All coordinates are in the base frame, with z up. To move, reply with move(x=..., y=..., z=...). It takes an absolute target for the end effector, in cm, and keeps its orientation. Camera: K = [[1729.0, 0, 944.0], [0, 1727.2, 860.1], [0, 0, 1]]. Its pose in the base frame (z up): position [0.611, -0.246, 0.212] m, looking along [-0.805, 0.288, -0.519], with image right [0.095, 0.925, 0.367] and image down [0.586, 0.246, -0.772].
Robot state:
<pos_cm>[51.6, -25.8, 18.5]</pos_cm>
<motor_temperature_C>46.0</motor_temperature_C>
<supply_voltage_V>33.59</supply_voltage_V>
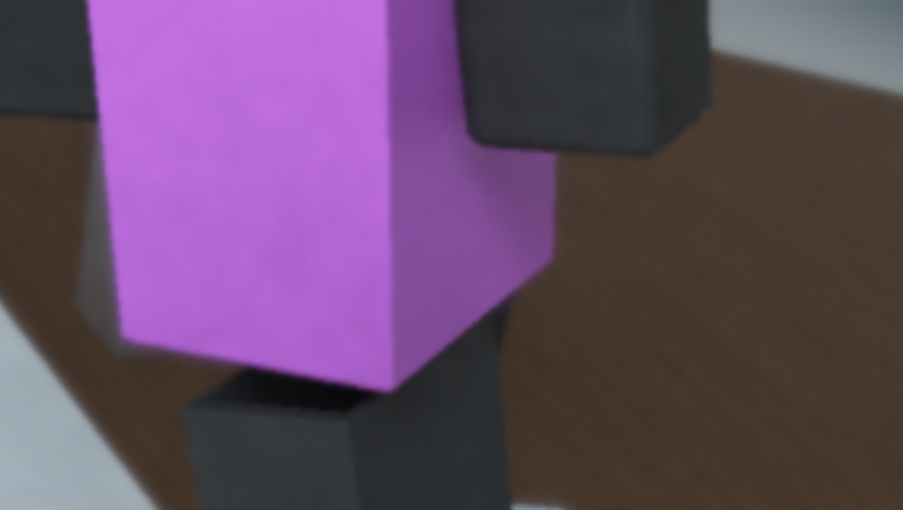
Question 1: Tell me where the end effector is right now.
[51.6, -25.8, 18.5]
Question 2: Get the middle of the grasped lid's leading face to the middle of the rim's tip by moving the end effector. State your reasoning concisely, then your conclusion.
Now at [51.6, -25.8, 18.5]
Move by [0.2, 0.0, -0.2]
x: 51.6 + 0.2 = 51.8
y: -25.8 + 0.0 = -25.8
z: 18.5 - 0.2 = 18.3
So: move(x=51.8, y=-25.8, z=18.3)
